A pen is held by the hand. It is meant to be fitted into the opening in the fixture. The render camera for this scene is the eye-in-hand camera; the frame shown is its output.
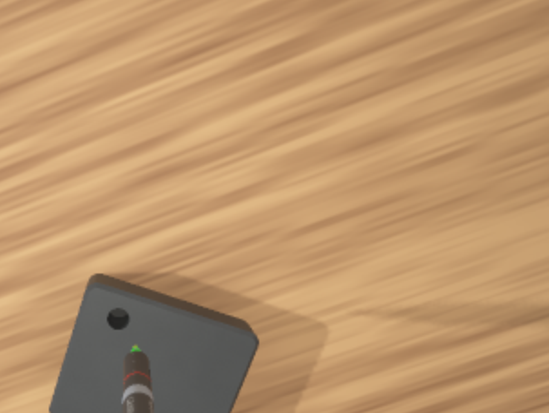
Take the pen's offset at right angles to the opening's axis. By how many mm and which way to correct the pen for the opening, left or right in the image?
6.6 mm left
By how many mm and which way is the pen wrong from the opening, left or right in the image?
6.6 mm right
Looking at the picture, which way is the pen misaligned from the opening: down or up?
Down
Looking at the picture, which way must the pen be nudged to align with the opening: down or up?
Up
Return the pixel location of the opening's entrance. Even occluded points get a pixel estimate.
[118, 319]
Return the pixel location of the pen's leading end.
[135, 346]
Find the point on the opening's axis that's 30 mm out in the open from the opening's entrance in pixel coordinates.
[117, 339]
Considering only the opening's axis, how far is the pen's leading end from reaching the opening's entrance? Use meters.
Can't tell exactly when looking along the axis: about 0.0240 to 0.0510 m. A look from the side would settle it.
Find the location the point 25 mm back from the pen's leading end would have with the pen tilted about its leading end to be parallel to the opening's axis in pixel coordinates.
[136, 368]
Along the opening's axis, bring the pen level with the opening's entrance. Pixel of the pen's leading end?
[134, 322]
